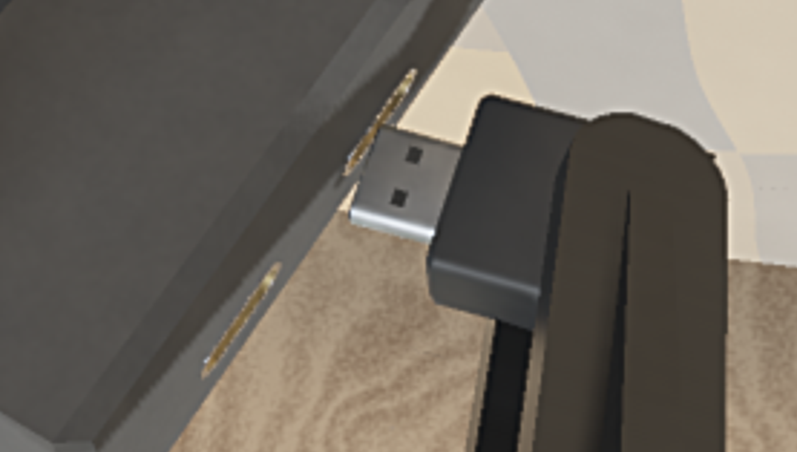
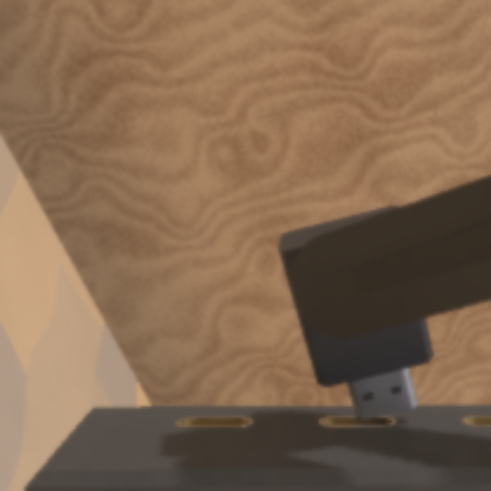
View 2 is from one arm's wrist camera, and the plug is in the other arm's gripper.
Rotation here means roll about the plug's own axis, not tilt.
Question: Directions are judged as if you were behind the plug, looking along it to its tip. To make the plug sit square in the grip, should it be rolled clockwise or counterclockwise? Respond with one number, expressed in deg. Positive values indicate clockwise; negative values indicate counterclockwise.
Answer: 22
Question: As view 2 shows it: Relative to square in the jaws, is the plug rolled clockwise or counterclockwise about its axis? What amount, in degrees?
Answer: counterclockwise, 22°
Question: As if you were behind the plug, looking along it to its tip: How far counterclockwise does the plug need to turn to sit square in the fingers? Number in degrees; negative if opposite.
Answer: -22
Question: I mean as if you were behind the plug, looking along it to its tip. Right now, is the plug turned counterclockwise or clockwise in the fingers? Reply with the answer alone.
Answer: counterclockwise
